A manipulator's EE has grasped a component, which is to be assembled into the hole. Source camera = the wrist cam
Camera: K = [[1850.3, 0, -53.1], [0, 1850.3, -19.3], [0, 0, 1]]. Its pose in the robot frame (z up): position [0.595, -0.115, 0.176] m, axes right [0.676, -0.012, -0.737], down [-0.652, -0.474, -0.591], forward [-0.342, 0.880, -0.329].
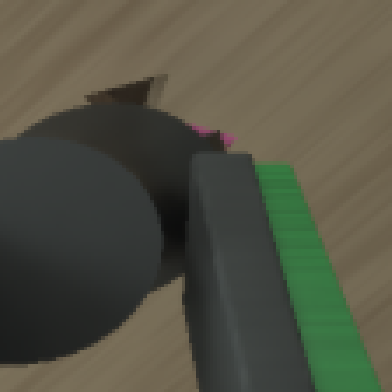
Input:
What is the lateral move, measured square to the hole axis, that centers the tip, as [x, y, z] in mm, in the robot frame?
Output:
[-4.3, 0.0, 4.0]
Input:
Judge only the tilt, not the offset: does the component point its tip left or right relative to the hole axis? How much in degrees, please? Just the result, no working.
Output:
Right, 17 degrees
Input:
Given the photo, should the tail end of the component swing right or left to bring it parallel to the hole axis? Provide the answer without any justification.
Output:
Right
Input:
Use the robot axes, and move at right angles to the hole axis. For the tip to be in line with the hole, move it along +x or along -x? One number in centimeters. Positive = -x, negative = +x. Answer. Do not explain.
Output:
0.43
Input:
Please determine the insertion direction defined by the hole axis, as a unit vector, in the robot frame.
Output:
[0.00, 1.00, 0.00]
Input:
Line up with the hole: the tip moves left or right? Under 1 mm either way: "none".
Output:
Left
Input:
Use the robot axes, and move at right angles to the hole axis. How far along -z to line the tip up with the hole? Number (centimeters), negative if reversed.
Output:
-0.40
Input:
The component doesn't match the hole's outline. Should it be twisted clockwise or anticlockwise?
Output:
anticlockwise
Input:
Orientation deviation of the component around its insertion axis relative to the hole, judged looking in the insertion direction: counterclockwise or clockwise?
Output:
clockwise
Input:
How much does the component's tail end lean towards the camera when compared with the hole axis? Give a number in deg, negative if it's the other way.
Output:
29
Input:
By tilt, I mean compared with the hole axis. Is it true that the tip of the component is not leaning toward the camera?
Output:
Yes
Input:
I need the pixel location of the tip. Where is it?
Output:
[193, 148]
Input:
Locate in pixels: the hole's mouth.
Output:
[132, 105]
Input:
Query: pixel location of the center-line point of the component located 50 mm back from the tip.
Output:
[50, 232]
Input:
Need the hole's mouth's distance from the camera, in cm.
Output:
21.9 cm
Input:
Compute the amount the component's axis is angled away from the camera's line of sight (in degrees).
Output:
17 degrees
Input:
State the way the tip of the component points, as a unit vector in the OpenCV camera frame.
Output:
[0.37, -0.06, 0.93]
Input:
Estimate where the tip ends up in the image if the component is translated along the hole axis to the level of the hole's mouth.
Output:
[182, 101]
